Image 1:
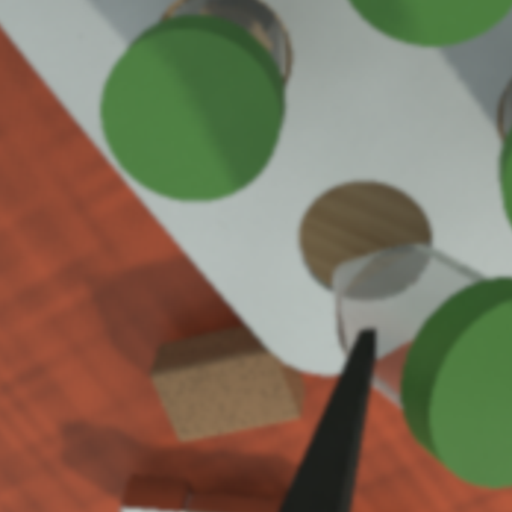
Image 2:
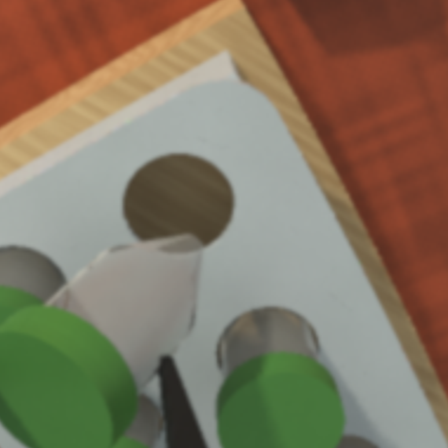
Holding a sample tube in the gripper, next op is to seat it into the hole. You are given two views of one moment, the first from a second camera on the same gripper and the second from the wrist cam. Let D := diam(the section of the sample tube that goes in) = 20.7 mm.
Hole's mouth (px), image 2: (178, 206)
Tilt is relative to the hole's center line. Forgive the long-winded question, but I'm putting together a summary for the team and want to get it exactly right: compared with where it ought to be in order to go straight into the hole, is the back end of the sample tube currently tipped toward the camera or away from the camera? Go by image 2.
Away
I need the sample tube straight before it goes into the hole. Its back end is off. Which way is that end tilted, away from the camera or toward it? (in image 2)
Away from the camera.
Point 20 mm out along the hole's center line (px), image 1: (360, 303)
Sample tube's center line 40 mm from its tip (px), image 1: (484, 369)
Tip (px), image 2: (191, 246)
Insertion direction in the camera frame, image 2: [0.09, -0.44, 0.89]
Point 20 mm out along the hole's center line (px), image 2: (181, 249)
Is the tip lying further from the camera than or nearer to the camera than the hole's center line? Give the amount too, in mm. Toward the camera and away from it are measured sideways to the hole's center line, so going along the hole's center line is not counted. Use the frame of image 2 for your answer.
Further, 2 mm
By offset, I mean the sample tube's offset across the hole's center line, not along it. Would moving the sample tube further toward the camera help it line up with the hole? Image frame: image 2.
Yes
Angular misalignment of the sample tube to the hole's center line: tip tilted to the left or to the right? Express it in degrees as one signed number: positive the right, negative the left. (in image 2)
29
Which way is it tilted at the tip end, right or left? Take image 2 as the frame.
right
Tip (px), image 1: (348, 277)
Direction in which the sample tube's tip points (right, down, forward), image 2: [0.55, -0.49, 0.68]
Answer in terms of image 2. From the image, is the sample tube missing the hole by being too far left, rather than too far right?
No
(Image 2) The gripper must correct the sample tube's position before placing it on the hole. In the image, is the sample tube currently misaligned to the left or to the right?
To the right
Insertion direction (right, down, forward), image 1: [-0.06, -0.44, 0.90]
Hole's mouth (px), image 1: (365, 242)
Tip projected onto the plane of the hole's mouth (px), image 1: (352, 233)
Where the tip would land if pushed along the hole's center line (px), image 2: (188, 215)
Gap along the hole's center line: 15 mm
